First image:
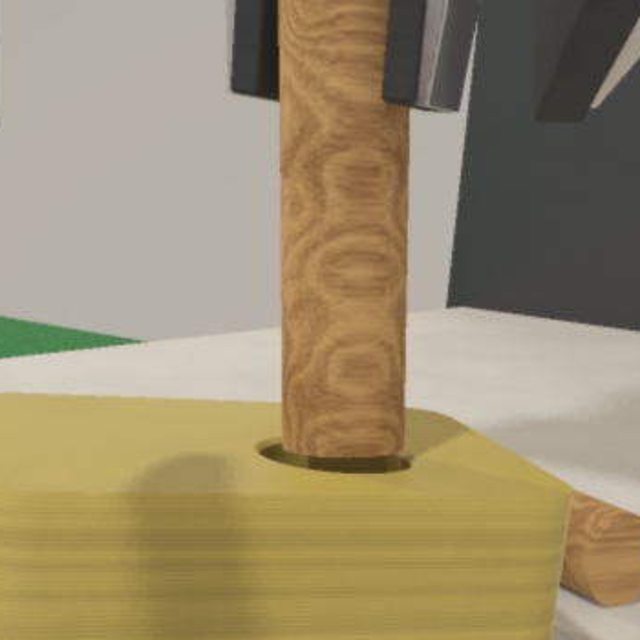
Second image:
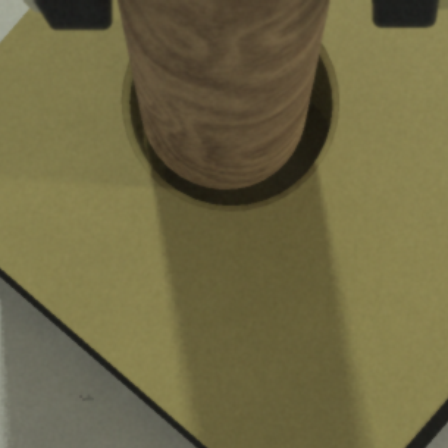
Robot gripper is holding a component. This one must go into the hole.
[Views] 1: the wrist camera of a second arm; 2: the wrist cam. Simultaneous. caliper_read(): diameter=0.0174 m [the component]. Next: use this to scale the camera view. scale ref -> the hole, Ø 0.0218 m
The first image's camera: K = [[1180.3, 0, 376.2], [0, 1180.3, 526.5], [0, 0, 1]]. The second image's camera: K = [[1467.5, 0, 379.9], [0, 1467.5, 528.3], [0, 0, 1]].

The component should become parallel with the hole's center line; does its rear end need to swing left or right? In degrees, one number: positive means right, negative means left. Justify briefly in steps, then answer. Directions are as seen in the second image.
Leading end at (223, 107)
30 mm back along its center line: (223, 9)
If it were straight, that would be at (189, 9)
The difference has a component of 32.2 px right
At about 11.69 px/mm, that's 32.2 / 11.69 = 2.8 mm
Its rear end leans asin(2.8 / 30) = 5° that way, so its leading end points left
Answer: -5
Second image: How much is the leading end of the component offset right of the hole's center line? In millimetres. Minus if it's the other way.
-0.9
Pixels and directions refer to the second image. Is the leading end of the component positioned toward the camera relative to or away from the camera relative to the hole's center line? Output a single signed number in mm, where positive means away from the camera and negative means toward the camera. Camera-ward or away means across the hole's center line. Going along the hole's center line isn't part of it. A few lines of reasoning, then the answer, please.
The second image: leading end at (223, 107), hole at (230, 102)
The first image: leading end at (343, 447), hole at (336, 453)
Let g be the gap along the axis, d the offset away from the second image's camera, and s the offset to the right in the second image
s ≈ -0.9 mm
In the second image it looks -0.2 mm out along the axis: 0.28 g + 0.96 d + 0.01 s = -0.2
In the first image it looks 1.0 mm out along the axis: 0.98 g - 0.21 d + 0.05 s = 1.0
Solving: g = 1.0 mm, d = -0.5 mm
Answer: -0.5
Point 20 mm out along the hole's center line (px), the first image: (348, 312)
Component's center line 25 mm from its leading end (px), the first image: (344, 267)
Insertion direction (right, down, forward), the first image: [-0.09, 0.96, 0.27]
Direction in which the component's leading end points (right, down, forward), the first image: [-0.01, 0.97, 0.23]
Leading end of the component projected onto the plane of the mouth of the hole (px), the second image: (224, 109)
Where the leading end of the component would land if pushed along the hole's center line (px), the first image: (342, 453)
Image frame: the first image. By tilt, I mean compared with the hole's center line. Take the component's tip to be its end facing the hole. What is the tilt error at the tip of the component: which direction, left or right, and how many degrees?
Right, 5°
